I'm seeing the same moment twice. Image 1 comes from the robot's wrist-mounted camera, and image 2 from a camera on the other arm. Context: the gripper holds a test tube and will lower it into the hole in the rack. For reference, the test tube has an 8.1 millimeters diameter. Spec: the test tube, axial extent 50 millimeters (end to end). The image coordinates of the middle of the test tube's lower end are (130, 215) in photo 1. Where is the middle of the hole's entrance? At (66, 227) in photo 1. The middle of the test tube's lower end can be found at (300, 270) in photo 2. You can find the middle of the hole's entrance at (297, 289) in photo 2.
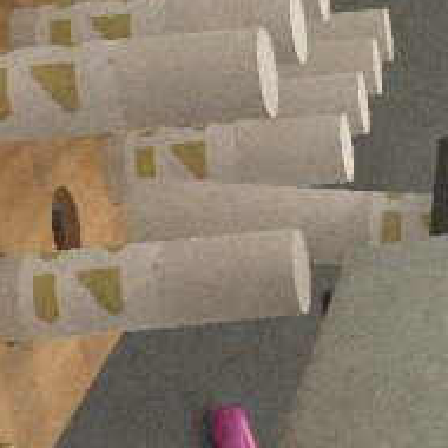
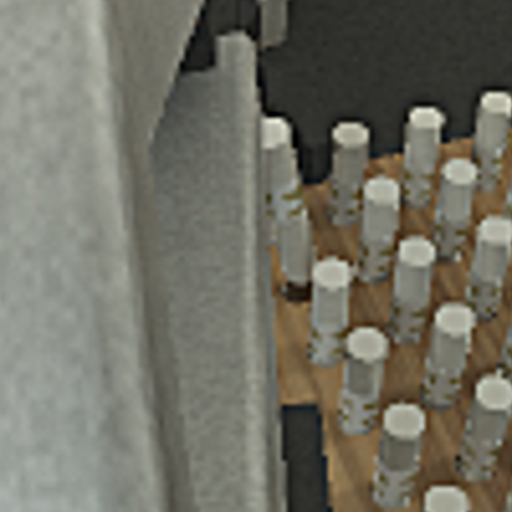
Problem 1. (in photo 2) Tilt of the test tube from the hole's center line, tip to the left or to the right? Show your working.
Tip at (300, 270)
30 mm back along its center line: (282, 193)
If it were straight, that would be at (305, 179)
The difference has a component of 21.3 px to the left
At about 4.71 px/mm, that's 21.3 / 4.71 = 4.5 mm
Its tail end leans asin(4.5 / 30) = 9° that way, so its tip points to the right
Answer: Right
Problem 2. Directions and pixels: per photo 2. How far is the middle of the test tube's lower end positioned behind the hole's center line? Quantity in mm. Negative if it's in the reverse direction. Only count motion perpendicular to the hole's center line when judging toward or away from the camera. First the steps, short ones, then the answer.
Photo 2: tip at (300, 270), hole at (297, 289)
Photo 1: tip at (130, 215), hole at (66, 227)
Let g be the gap along the axis, d the offset away from photo 2's camera, and s the offset to the right in photo 2
s ≈ 0.6 mm
In photo 2 it looks 4.4 mm out along the axis: 0.64 g + 0.77 d = 4.4
In photo 1 it looks 6.5 mm out along the axis: 0.95 g - 0.32 d + 0.02 s = 6.5
Solving: g = 6.8 mm, d = 0.0 mm
Answer: 0.0
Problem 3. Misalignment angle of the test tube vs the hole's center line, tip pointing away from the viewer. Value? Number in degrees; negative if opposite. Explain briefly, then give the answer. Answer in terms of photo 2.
If it were straight, the test tube would be seen about 41° from end-on
It's seen about 34° from end-on
Its tail end leans 41 - 34 = 7° toward the viewer, so its tip points away from the viewer
Answer: 7
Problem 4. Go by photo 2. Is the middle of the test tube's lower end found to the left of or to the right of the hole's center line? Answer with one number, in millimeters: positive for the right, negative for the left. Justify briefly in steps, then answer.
Tip at (300, 270), hole at (297, 289)
Gap along the axis ≈ 6.8 mm
Pushed straight in, it lands at (300, 289)
Its miss has a component of 2.5 px to the right
Scale that way ≈ 4.22 px/mm
Offset = 2.5 / 4.22 = 0.6 mm
Answer: 0.6
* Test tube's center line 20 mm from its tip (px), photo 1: (322, 226)
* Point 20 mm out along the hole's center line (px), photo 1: (256, 209)
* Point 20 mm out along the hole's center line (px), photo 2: (299, 232)
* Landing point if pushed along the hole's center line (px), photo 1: (65, 221)
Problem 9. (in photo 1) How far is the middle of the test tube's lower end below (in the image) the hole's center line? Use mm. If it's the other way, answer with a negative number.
-0.6
